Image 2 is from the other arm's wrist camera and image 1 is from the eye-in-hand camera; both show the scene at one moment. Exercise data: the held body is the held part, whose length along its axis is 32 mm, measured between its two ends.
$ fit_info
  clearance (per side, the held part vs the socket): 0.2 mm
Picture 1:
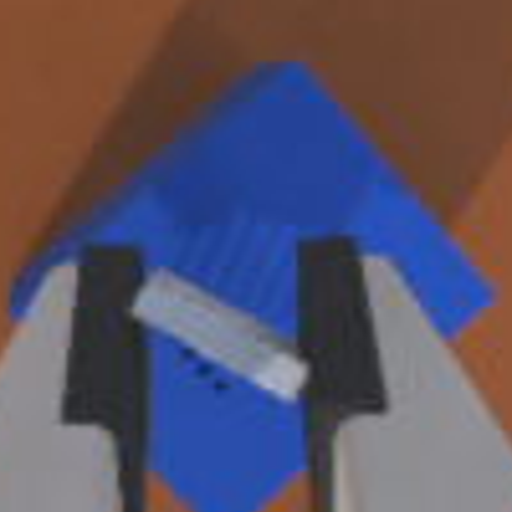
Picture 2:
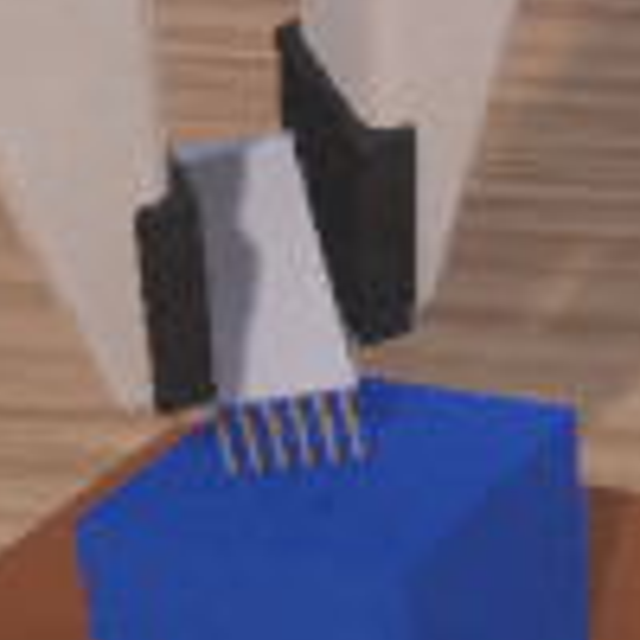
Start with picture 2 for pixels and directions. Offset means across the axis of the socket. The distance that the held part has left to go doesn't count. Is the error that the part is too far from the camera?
Yes
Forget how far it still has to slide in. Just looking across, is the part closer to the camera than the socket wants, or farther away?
farther away
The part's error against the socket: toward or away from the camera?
Away
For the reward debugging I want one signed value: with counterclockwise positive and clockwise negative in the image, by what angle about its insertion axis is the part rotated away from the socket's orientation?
20°
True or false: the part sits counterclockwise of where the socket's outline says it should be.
True.
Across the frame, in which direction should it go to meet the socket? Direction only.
left
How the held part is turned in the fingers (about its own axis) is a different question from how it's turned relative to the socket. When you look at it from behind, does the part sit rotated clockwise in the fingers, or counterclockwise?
clockwise
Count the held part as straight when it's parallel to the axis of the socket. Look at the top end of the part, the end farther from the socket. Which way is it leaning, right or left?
Left
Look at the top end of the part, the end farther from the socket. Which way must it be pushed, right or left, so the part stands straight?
Right
